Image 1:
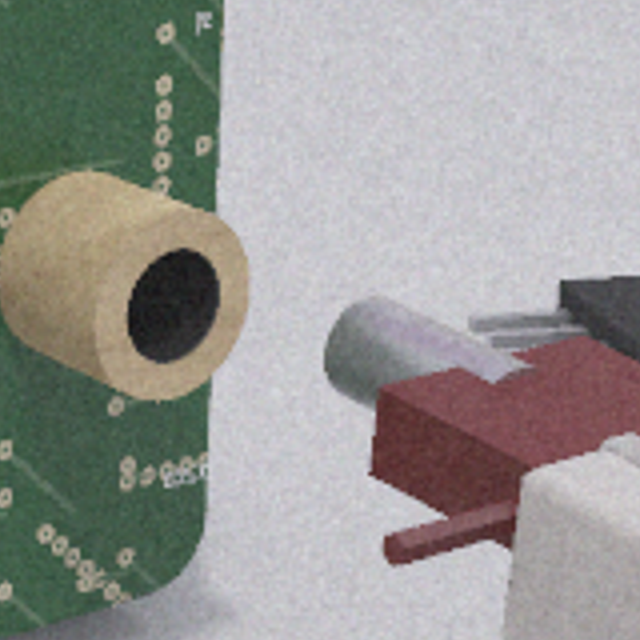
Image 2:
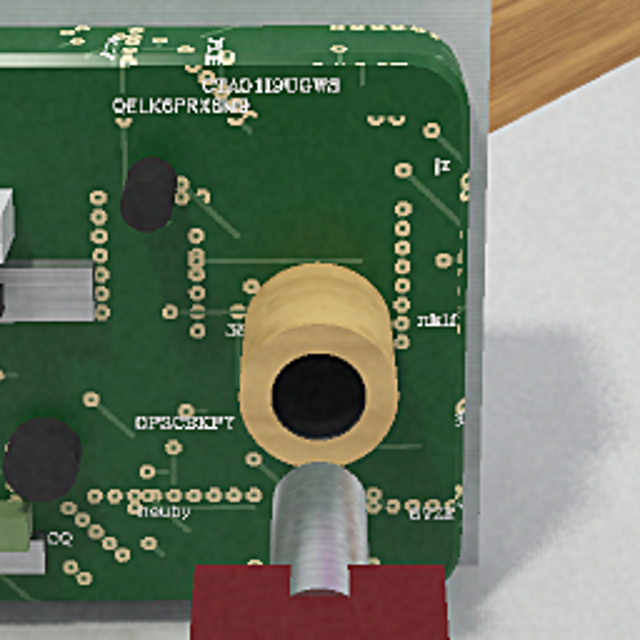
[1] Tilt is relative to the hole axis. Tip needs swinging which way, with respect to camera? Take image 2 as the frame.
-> Away from the camera.
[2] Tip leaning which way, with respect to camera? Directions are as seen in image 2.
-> Toward the camera.
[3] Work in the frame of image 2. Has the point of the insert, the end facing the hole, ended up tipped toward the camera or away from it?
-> Toward the camera
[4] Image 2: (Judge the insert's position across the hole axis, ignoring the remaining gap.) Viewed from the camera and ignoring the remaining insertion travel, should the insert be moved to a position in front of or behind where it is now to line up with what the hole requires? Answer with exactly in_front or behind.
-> behind
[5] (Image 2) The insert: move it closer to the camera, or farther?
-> Farther
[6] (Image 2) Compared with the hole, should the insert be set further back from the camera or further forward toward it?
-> Further back
